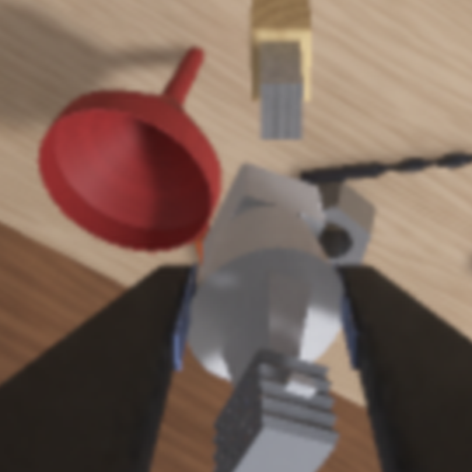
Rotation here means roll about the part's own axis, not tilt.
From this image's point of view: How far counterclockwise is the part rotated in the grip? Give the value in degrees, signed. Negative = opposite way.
-23.5
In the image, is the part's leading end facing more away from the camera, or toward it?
Away
